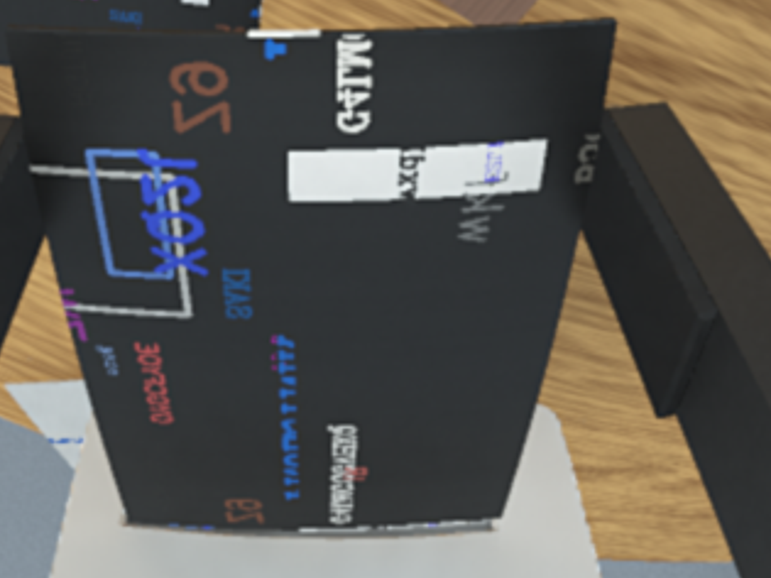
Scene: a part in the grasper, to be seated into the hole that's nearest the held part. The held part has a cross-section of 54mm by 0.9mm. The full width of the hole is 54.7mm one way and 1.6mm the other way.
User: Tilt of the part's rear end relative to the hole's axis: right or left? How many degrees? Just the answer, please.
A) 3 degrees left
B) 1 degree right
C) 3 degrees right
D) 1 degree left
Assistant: A
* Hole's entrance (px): [310, 531]
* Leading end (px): [315, 528]
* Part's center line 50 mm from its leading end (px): [313, 319]
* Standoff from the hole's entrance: 2.9 mm
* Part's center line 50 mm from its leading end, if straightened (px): [338, 320]
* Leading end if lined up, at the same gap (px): [311, 522]
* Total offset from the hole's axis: 1.2 mm
